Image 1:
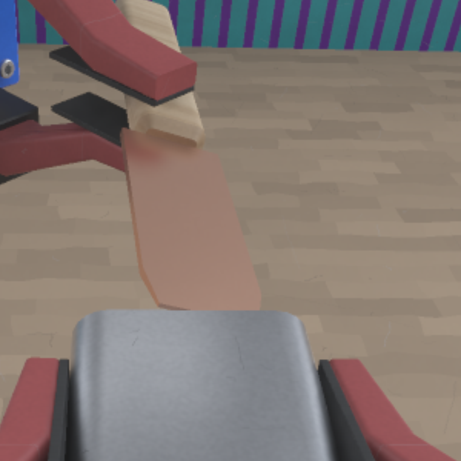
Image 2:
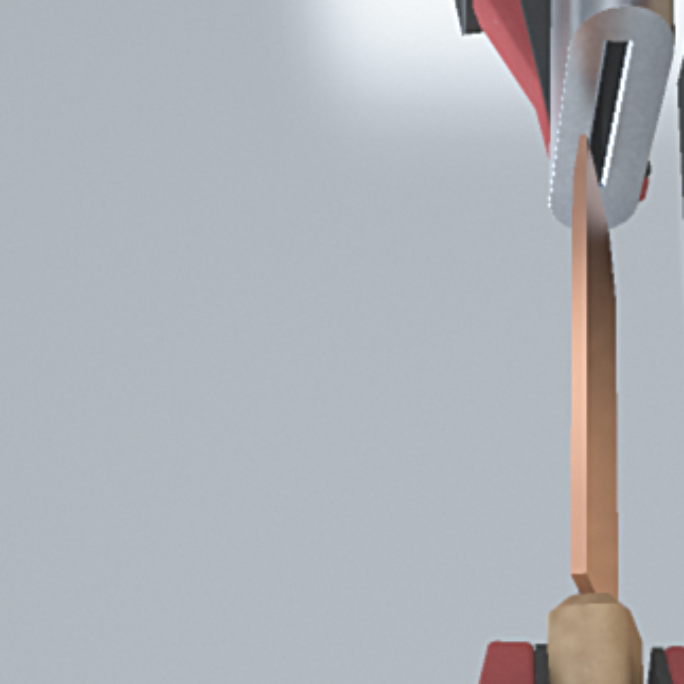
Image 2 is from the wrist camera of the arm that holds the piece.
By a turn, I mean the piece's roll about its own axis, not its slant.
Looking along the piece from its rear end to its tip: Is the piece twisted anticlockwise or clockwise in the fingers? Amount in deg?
16° anticlockwise
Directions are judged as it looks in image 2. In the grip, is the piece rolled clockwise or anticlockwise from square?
anticlockwise
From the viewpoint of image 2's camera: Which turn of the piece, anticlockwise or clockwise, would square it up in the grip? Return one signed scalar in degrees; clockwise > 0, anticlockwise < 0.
16
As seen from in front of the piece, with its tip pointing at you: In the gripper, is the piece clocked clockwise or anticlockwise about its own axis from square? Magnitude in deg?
16° clockwise
